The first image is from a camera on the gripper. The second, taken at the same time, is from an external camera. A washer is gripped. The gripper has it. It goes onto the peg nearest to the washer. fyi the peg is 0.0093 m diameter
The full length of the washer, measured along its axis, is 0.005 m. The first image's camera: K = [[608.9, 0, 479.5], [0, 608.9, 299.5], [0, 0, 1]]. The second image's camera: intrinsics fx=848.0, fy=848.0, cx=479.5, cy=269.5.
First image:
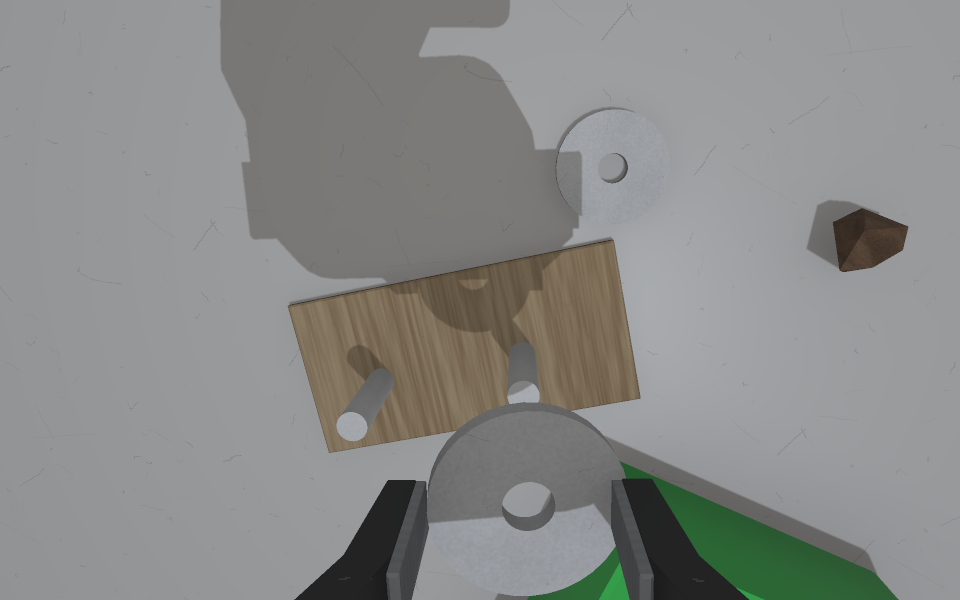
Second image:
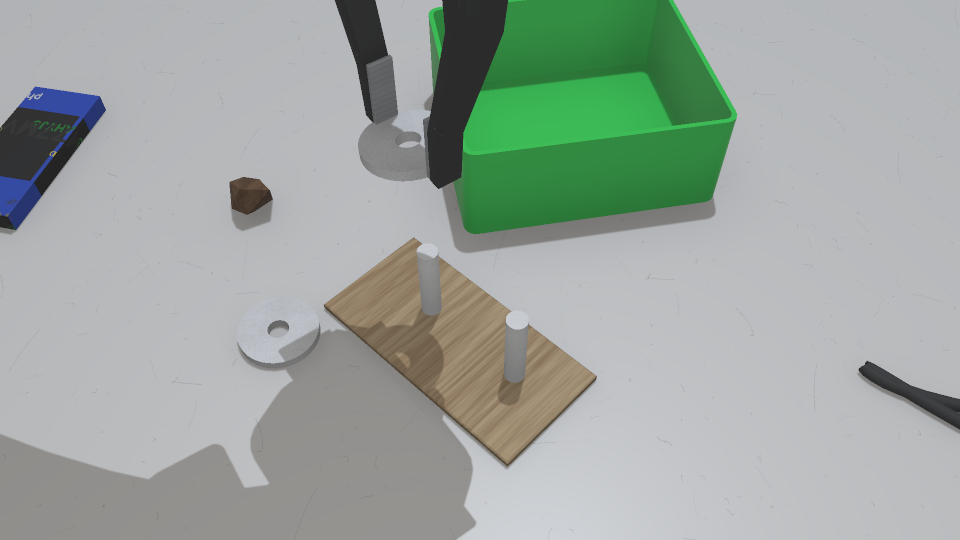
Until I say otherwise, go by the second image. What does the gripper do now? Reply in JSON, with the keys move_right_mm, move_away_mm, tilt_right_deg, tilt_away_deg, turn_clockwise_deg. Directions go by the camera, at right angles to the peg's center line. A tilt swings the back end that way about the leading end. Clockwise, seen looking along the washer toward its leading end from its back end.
{"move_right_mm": 3.5, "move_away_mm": 2.2, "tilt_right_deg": 3, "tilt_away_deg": -5, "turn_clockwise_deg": 0}
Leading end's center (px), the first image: (525, 493)
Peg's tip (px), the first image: (523, 396)
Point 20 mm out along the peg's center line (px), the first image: (524, 424)
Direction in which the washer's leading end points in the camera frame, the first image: [-0.05, -0.20, 0.98]
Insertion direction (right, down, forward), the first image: [0.06, -0.21, 0.98]
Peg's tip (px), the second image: (427, 251)
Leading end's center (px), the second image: (409, 149)
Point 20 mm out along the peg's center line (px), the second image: (424, 219)
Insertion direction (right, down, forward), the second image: [0.00, 0.63, 0.78]
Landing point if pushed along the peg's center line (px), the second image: (419, 256)
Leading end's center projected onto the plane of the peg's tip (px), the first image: (522, 382)
